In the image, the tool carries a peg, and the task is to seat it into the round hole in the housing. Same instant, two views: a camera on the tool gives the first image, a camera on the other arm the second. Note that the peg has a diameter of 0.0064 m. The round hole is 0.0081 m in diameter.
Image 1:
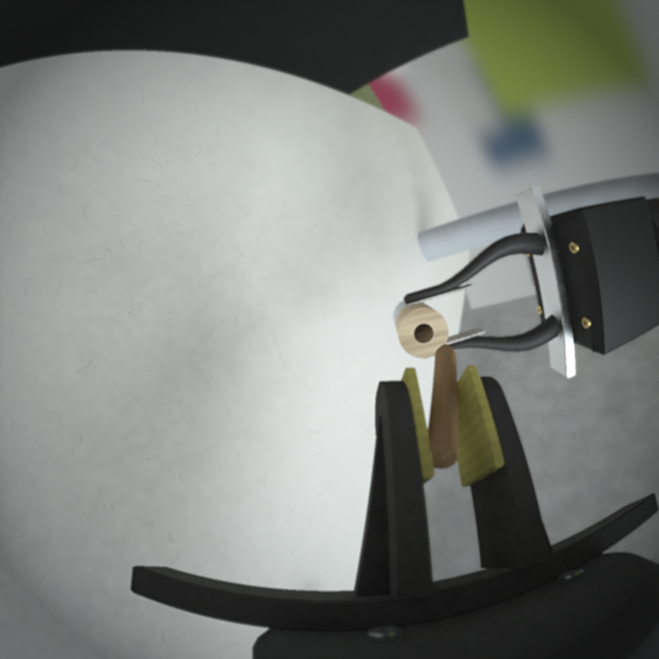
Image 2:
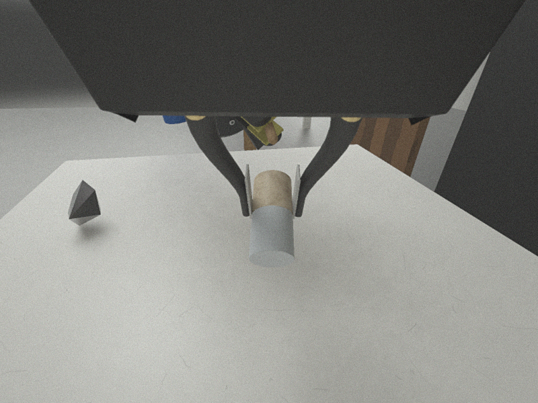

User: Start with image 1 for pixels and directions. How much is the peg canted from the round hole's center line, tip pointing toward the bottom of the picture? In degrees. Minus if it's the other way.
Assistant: -13.6
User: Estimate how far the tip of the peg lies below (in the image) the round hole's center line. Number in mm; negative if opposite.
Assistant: -1.3
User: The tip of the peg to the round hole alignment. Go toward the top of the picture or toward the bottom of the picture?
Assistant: down
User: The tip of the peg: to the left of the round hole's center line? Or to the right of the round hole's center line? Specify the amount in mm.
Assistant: right, 2.5 mm
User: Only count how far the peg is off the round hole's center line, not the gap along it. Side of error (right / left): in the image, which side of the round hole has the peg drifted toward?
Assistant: Right
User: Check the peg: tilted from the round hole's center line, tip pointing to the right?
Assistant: yes
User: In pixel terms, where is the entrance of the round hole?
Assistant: [423, 333]
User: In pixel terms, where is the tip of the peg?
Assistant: [445, 349]
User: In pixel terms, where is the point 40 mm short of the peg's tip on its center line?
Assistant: [441, 445]
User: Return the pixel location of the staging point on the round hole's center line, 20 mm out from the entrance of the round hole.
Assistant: [432, 345]
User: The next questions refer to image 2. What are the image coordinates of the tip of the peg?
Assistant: [273, 142]
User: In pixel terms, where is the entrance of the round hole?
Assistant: [272, 182]
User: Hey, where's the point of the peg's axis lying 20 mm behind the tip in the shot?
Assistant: [269, 127]
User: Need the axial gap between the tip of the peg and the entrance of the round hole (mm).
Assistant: 28.9 mm
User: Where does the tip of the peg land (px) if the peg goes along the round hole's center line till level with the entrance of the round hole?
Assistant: [273, 179]
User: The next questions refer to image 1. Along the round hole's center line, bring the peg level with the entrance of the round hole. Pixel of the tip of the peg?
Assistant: [429, 330]
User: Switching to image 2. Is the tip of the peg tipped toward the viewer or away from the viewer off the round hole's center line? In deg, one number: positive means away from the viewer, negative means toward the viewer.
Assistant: -14.9
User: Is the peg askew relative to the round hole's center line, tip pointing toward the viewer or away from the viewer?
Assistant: toward
